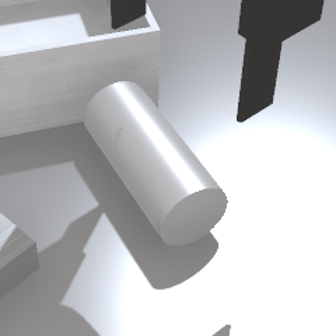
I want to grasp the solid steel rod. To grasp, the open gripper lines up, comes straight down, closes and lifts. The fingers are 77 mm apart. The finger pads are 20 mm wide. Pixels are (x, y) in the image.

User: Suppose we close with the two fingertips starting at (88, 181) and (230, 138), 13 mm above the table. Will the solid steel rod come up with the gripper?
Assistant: Yes
